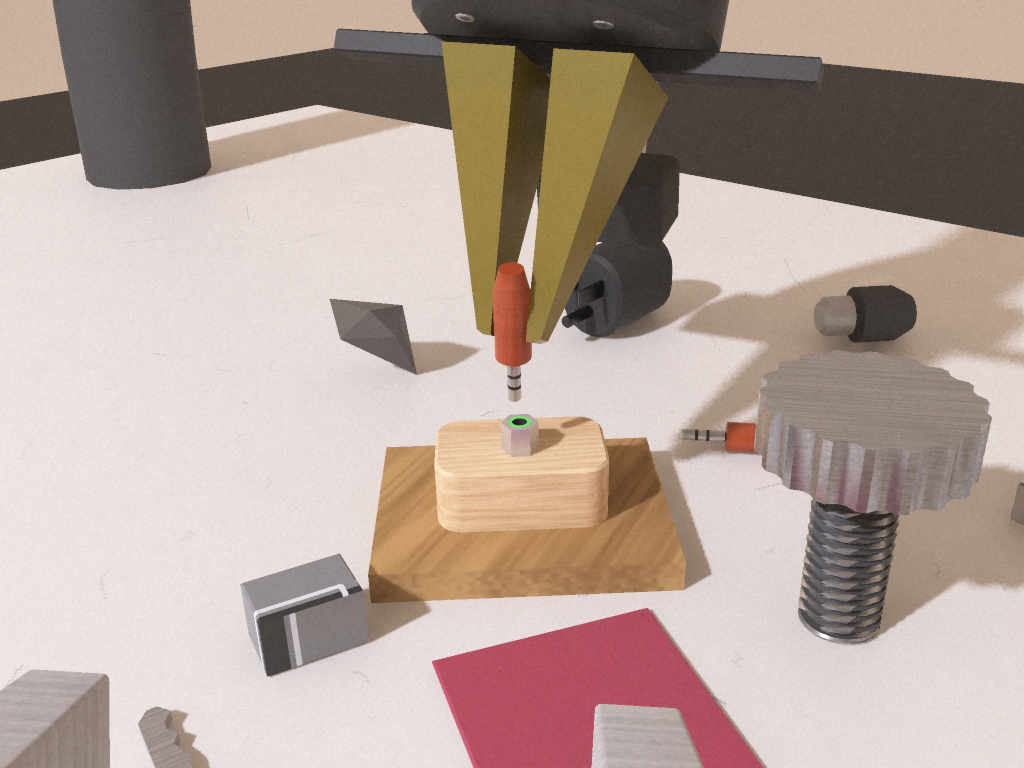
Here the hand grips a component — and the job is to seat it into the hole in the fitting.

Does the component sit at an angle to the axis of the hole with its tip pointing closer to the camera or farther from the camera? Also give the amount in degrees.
10 degrees farther

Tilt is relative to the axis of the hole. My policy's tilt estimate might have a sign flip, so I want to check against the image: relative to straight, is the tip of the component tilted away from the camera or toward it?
The tip is tilted away from the camera.

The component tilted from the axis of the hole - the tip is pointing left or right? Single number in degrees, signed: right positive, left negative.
0

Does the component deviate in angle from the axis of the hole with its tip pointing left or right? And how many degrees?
0 degrees

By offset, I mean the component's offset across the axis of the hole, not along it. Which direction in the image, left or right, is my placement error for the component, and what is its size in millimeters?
Left, 1.1 mm

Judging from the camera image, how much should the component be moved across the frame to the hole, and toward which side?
1.1 mm toward the right
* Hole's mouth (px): (519, 421)
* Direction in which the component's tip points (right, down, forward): [0.02, 0.80, 0.60]
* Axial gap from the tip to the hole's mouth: 6.6 mm
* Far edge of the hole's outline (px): (519, 418)
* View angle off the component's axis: 52 degrees
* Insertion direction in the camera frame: [0.02, 0.89, 0.45]
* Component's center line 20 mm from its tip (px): (513, 336)

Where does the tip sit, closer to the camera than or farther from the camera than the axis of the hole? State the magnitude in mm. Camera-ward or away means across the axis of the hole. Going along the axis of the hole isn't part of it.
0.6 mm farther
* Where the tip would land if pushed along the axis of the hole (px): (515, 420)
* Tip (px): (514, 399)
